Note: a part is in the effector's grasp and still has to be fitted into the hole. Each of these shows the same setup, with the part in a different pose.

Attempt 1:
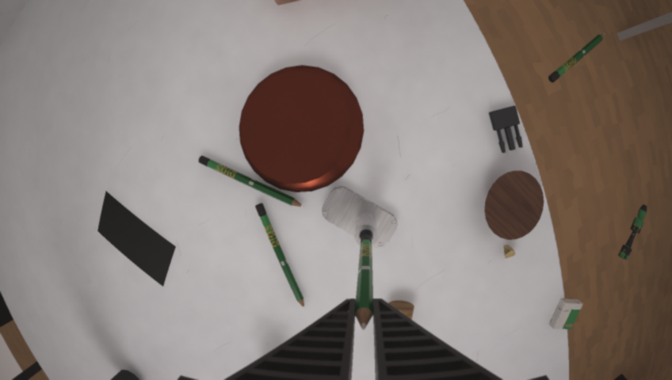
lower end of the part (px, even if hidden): [366, 239]
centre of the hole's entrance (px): [366, 235]
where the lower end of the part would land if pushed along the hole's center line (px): [366, 236]

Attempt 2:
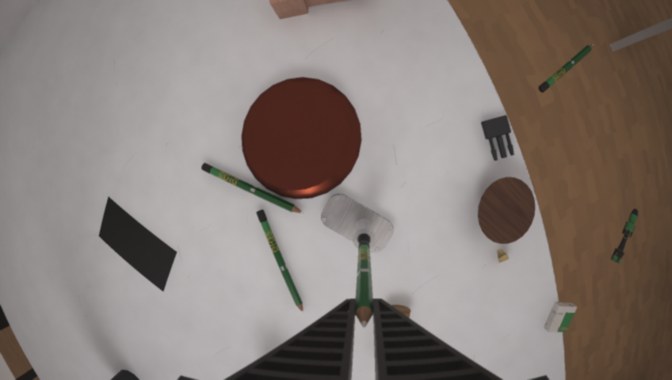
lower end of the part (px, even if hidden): [364, 244]
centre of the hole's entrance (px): [363, 239]
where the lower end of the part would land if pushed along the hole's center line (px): [363, 239]

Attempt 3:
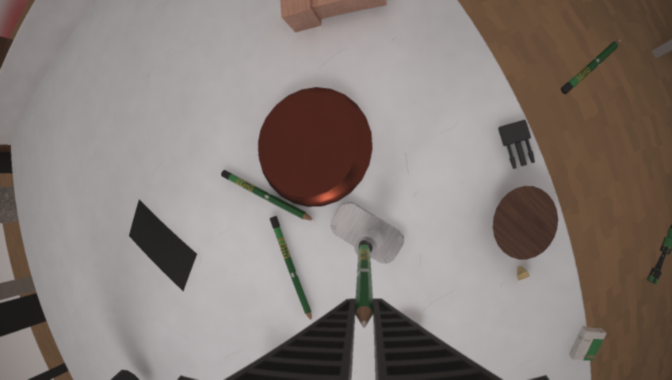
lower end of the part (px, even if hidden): [364, 244]
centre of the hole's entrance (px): [365, 247]
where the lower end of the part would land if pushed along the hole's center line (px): [365, 242]

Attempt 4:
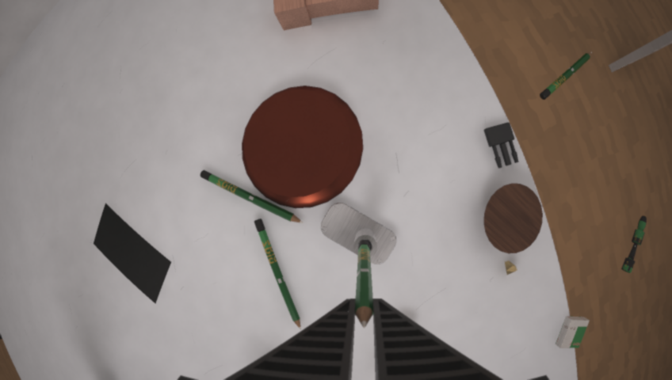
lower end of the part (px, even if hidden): [364, 244]
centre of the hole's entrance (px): [365, 246]
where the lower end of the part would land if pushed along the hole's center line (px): [364, 244]

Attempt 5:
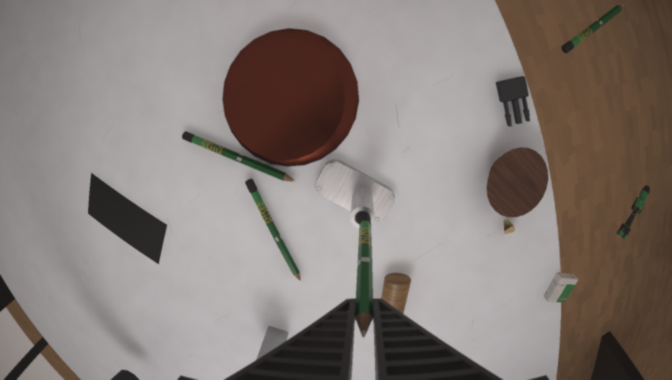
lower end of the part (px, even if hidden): [365, 218]
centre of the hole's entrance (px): [362, 217]
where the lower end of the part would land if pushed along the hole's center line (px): [365, 218]

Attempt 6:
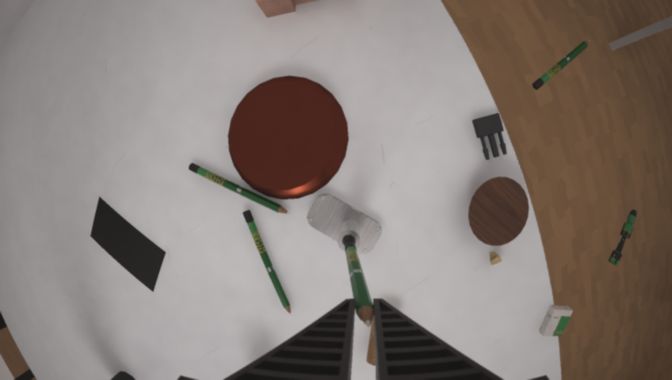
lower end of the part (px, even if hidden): [349, 246]
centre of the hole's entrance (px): [348, 241]
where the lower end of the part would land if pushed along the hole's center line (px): [350, 243]

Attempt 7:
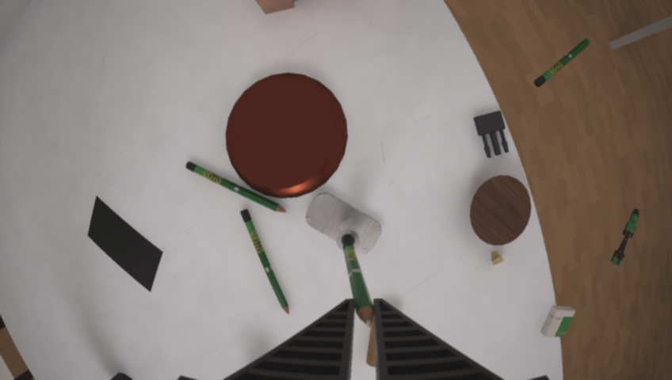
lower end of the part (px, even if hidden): [347, 246]
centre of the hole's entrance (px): [347, 240]
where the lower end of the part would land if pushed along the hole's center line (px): [348, 244]

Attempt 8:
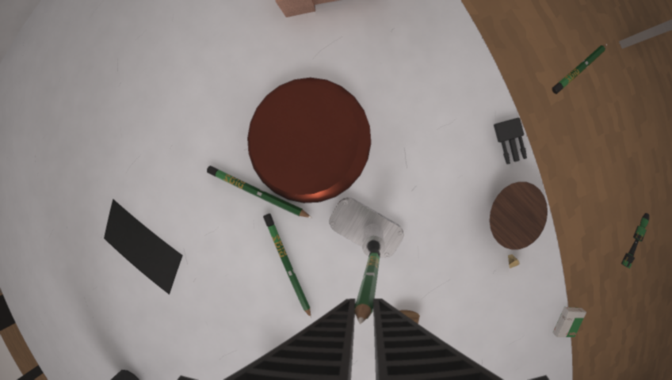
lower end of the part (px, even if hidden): [374, 253]
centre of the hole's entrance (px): [373, 246]
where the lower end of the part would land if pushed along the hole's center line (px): [374, 250]
